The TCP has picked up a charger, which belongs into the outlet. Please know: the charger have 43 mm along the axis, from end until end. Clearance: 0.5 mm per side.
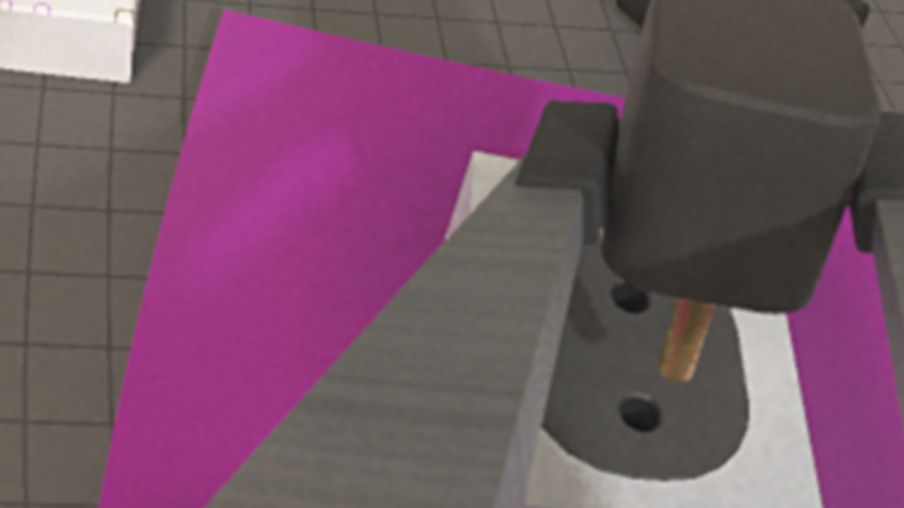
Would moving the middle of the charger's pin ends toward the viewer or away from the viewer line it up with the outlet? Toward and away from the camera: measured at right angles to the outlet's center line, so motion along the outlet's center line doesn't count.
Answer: Away
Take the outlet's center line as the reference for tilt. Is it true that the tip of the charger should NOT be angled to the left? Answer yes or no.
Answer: no
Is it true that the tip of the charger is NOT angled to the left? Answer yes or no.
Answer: yes
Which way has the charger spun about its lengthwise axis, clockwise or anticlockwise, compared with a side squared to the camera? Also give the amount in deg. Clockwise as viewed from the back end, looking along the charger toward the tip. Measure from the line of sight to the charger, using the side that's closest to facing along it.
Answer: 9.9° anticlockwise
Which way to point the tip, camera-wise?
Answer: Away from the camera.
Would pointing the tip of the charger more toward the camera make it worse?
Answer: Yes
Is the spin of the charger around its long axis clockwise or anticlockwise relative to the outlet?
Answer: Clockwise
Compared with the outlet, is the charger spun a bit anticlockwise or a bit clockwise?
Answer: clockwise
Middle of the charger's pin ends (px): [675, 321]
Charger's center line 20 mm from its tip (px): [713, 196]
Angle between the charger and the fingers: 84.6°
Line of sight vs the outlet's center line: 38.4°
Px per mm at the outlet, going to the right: 7.5
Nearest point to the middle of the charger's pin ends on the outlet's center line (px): [661, 306]
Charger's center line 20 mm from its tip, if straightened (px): [731, 224]
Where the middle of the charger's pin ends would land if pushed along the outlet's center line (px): [648, 367]
